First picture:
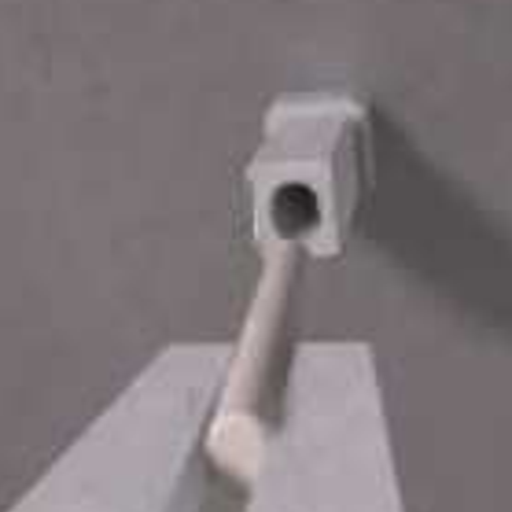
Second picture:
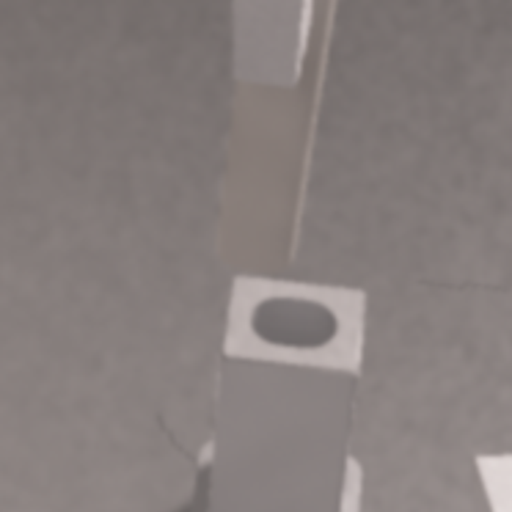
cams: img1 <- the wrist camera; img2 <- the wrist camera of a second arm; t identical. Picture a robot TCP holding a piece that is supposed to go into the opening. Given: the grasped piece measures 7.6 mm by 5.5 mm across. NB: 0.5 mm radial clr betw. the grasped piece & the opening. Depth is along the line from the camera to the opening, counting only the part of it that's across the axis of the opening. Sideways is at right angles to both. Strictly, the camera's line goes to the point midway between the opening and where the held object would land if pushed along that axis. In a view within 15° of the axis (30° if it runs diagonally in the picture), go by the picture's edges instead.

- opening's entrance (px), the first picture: (295,212)
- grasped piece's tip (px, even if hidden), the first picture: (291,267)
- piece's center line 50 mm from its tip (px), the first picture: (244,438)
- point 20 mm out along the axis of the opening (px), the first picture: (273,264)
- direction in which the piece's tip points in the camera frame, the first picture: [-0.05, -0.14, 0.99]
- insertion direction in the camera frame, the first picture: [0.00, -0.19, 0.98]
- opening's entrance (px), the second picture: (293,322)
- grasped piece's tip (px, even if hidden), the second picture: (254,252)
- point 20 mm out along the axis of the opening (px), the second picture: (308,174)
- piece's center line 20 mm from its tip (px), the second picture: (275,106)
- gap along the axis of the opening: 9.2 mm
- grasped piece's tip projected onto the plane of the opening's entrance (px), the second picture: (249,318)
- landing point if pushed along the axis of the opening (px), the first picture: (300,243)
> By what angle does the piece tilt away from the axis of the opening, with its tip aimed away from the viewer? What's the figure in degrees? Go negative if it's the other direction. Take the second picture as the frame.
3
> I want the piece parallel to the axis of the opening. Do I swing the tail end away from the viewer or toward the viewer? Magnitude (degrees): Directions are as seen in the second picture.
away, 3°
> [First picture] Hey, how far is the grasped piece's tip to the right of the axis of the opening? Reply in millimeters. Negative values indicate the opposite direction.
2.1
